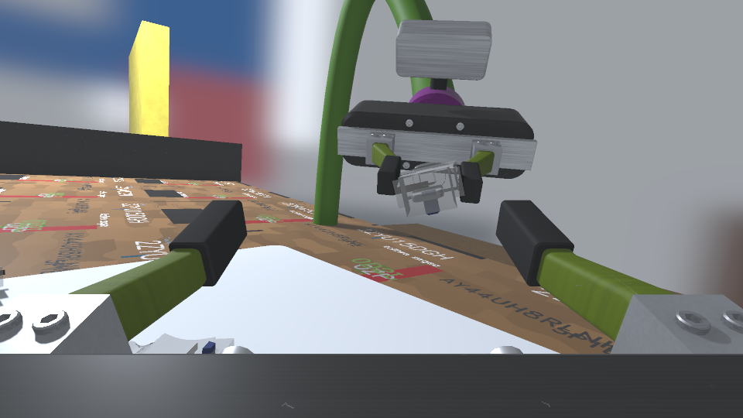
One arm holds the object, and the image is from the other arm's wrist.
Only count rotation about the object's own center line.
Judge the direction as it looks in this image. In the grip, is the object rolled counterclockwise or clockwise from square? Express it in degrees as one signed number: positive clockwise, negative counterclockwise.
-17.5
